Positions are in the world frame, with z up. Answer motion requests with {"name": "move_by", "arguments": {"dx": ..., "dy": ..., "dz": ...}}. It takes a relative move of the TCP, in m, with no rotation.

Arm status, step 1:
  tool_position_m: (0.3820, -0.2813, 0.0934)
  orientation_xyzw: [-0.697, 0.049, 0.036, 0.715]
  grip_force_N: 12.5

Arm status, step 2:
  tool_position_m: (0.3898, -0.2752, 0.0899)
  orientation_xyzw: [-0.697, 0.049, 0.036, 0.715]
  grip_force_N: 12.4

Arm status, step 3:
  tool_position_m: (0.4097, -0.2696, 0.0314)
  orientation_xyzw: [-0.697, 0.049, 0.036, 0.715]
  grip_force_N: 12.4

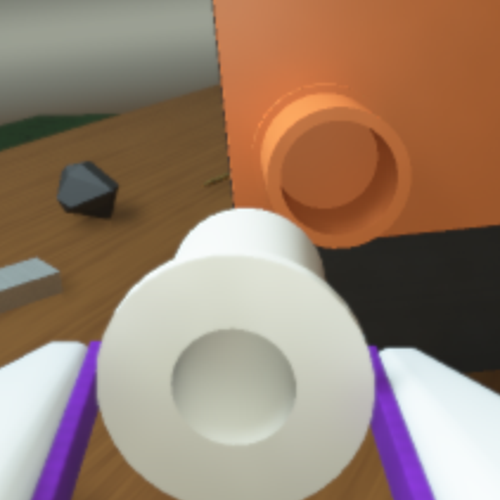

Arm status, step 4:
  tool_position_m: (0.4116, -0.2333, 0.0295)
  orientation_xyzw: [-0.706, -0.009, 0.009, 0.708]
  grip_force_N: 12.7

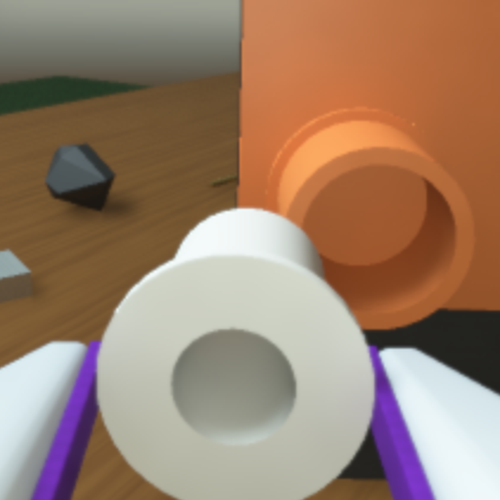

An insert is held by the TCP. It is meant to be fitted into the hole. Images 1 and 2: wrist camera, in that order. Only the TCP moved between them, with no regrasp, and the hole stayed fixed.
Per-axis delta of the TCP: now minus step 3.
(0.0019, 0.0363, -0.0019)
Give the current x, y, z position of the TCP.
(0.4116, -0.2333, 0.0295)
